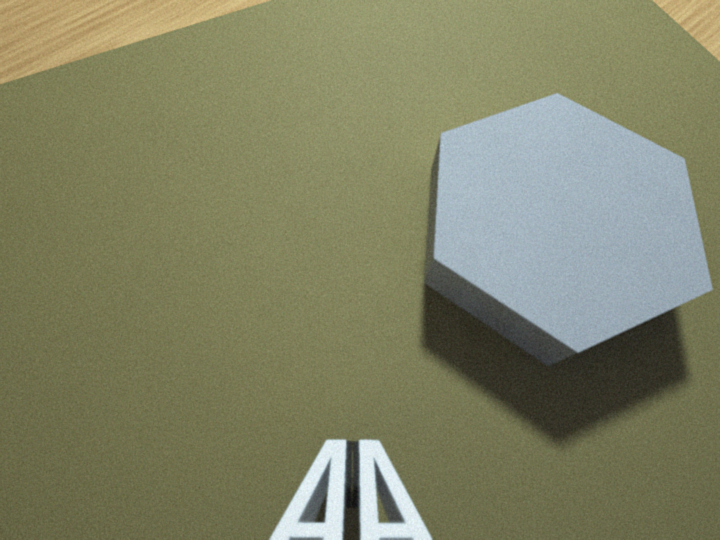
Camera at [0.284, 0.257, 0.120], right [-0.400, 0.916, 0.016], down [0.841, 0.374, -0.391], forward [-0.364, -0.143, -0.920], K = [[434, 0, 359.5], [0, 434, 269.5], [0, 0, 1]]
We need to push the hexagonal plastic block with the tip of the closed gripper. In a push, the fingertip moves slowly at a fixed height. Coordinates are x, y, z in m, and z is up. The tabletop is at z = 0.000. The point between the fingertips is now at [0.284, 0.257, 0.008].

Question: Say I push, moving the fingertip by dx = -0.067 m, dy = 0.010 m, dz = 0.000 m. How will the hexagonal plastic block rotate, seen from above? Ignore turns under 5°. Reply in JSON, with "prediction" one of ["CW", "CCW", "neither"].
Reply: {"prediction": "CW"}

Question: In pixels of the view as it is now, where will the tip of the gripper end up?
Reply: [476, 236]

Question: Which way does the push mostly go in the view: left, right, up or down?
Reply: up

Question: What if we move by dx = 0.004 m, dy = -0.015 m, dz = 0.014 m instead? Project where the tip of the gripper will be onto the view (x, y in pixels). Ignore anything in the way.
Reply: [277, 436]

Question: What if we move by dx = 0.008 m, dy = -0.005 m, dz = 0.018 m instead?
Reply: [311, 481]
